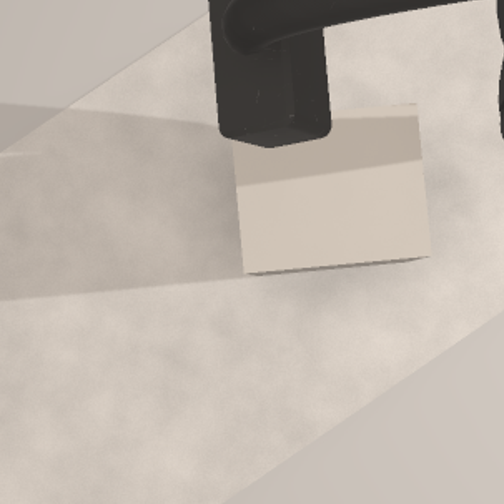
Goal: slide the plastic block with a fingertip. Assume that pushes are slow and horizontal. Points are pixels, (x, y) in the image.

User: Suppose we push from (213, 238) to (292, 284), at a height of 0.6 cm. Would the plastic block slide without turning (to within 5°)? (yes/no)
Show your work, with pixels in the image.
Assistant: In the image, it goes mostly right.
The center of mass is at (328, 198). Projected to the push's height, it's at (327, 206).
The push's line passes below the center of mass.
Pushing right, below the center of mass, turns it counterclockwise.
Answer: no
